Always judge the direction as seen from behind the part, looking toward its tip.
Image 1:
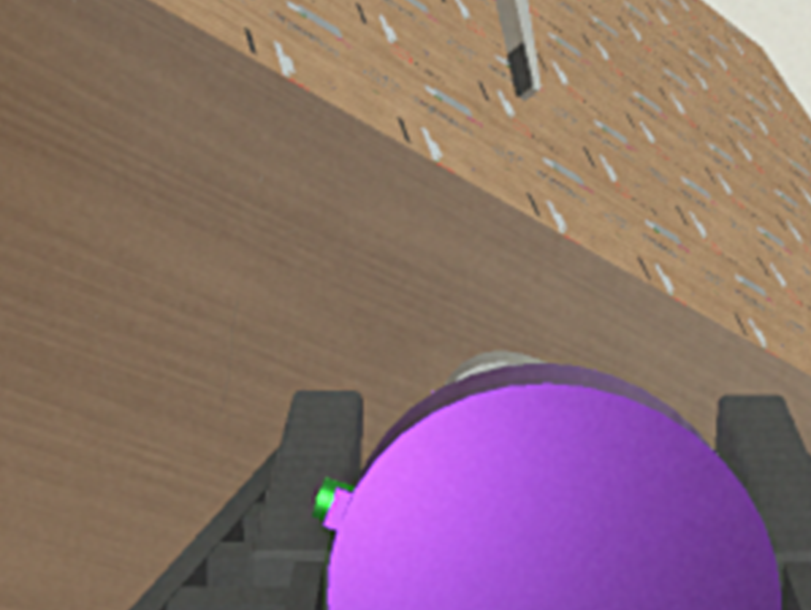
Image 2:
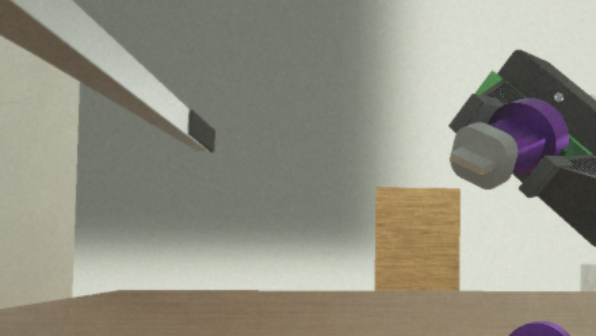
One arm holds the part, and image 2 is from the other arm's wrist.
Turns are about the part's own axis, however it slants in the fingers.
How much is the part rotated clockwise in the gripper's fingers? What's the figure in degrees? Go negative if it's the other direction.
18
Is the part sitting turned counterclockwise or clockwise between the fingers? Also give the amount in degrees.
Clockwise, 18 deg
